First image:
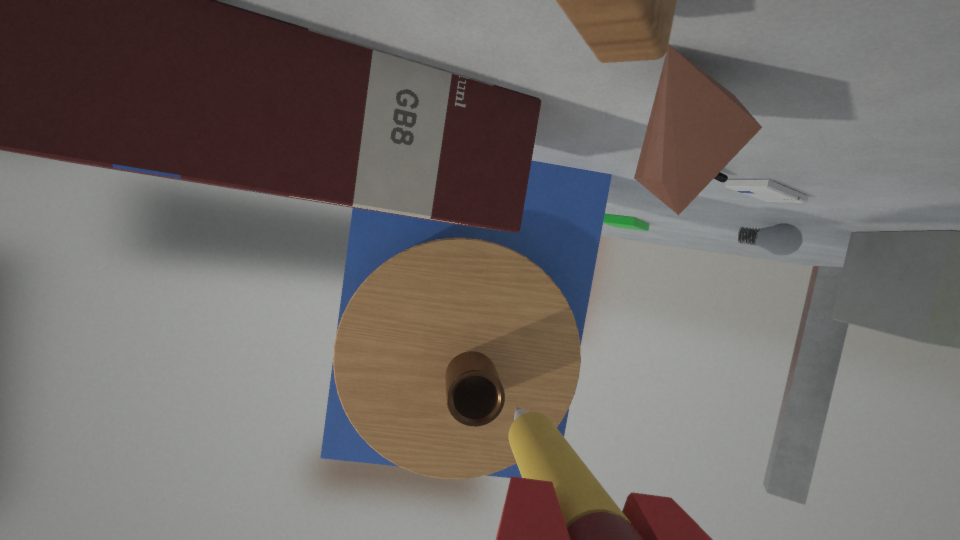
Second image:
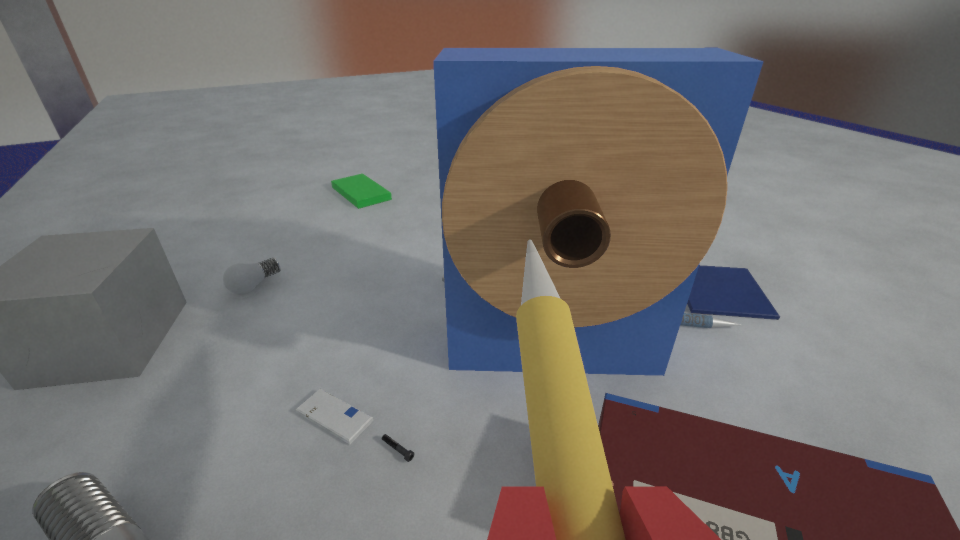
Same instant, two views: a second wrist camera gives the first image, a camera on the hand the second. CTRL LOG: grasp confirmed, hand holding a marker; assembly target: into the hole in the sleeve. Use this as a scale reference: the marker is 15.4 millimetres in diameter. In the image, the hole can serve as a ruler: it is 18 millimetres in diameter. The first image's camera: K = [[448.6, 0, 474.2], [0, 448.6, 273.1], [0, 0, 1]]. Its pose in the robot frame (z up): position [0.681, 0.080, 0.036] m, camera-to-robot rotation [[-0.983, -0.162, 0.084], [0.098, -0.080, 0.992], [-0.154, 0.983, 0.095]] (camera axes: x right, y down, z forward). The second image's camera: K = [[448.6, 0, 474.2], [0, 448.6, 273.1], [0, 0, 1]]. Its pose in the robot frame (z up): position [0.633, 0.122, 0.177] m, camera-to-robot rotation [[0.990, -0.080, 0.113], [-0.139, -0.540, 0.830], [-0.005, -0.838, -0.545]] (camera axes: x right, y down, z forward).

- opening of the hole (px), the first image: (475, 398)
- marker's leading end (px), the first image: (517, 409)
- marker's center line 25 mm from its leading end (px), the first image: (527, 427)
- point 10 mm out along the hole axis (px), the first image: (478, 409)
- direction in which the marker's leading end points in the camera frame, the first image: [-0.04, 0.05, 1.00]
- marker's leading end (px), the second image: (529, 241)
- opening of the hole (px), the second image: (576, 240)
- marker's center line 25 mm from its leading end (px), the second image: (538, 292)
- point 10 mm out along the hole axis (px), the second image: (581, 254)
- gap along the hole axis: 3.2 mm
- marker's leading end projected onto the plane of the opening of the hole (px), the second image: (529, 237)
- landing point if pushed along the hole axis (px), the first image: (516, 406)
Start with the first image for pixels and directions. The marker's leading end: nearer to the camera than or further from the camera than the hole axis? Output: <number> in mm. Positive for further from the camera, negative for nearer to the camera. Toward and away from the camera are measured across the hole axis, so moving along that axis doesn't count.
8.2
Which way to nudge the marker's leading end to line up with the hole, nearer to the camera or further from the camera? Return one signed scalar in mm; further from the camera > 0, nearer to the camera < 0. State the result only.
-8.2
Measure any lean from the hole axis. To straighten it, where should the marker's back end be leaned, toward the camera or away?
It should be leaned away from the camera.
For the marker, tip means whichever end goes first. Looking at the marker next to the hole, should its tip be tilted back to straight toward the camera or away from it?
Its tip should be tilted back toward the camera.
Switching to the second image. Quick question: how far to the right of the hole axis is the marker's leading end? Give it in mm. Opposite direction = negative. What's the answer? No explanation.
-15.6
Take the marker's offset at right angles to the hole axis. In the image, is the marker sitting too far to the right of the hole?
No
